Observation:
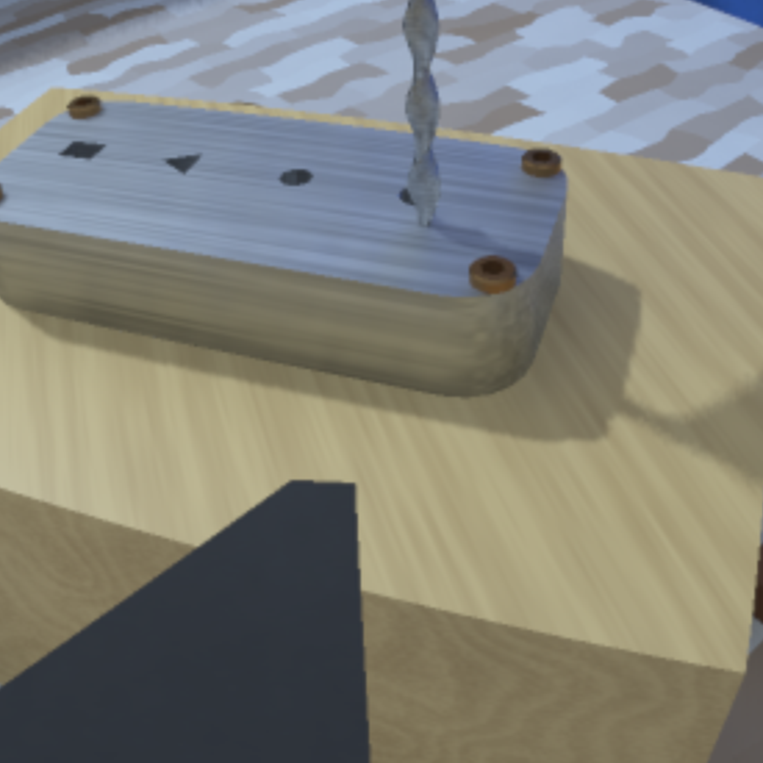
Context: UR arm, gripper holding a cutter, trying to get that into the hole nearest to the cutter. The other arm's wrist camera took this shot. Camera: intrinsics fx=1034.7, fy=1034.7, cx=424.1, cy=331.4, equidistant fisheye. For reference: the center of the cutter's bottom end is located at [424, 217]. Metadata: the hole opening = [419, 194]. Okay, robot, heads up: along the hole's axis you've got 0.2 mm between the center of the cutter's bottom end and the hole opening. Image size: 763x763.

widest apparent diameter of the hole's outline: 39 px
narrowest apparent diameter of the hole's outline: 20 px
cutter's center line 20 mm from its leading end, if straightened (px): [422, 98]
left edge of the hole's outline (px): [400, 195]
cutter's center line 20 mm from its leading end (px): [422, 98]
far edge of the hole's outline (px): [419, 185]

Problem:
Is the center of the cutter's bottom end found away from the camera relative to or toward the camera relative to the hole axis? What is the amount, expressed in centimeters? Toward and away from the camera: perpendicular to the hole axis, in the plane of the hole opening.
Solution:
0.7 cm toward

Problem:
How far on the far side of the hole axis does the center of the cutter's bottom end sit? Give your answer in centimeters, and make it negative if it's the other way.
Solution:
-0.7
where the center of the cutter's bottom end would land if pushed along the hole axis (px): [424, 218]
